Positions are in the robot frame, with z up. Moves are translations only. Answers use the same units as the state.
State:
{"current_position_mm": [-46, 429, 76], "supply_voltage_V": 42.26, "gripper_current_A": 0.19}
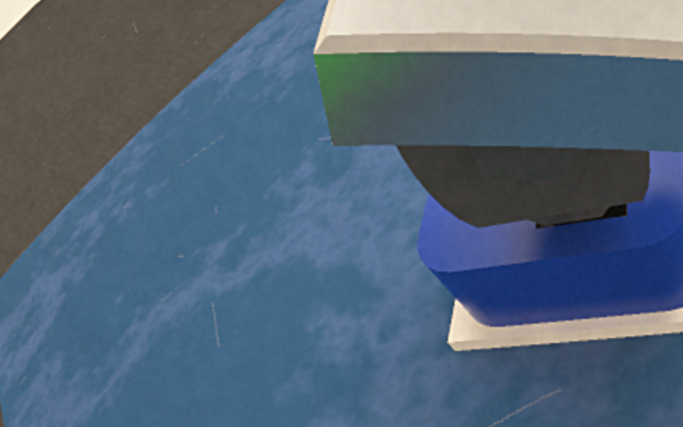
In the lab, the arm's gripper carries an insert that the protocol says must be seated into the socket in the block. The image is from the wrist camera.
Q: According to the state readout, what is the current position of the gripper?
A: [-46, 429, 76]
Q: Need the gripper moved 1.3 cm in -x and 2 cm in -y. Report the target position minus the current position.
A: [-13, -20, 0]
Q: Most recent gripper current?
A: 0.19 A
